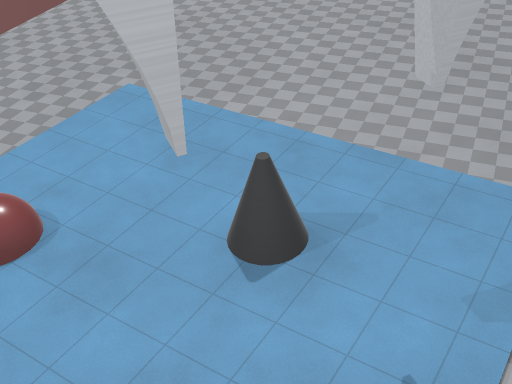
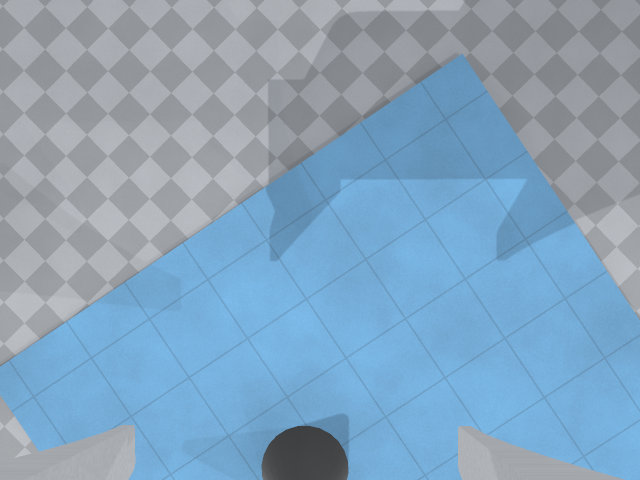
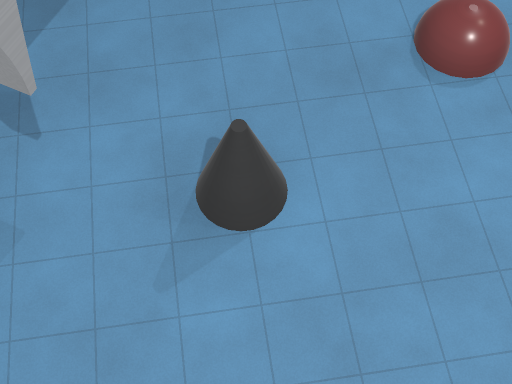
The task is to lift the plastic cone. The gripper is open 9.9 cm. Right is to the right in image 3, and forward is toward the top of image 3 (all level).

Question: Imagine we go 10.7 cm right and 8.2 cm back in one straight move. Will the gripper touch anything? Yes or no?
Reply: No
